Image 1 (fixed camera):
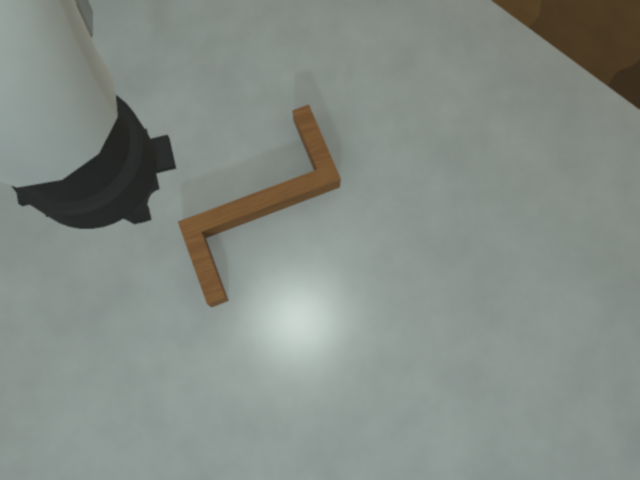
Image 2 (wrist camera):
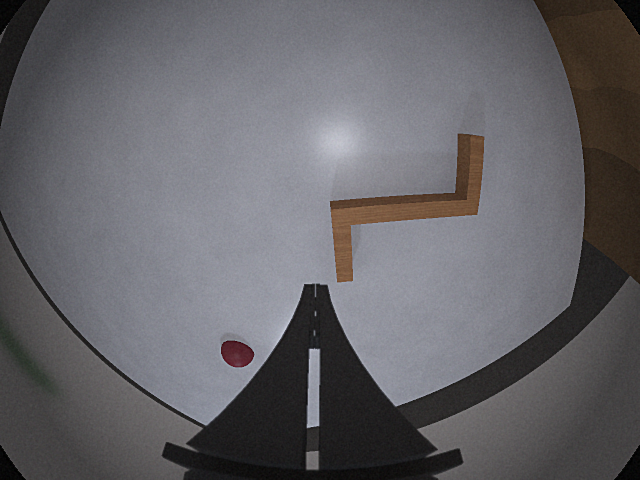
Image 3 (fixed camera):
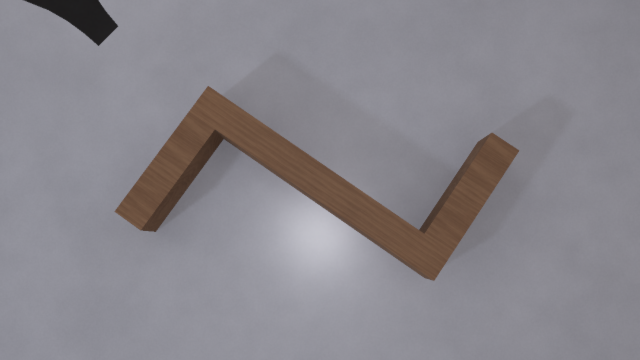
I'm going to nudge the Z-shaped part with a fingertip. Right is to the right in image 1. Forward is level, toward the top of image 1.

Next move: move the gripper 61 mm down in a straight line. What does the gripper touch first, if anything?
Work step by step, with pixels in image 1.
Path of the gripper's tip: [142, 216] to [163, 237]
Height above the table: 103 mm to 43 mm
Nothing is in the way.
Answer: Nothing
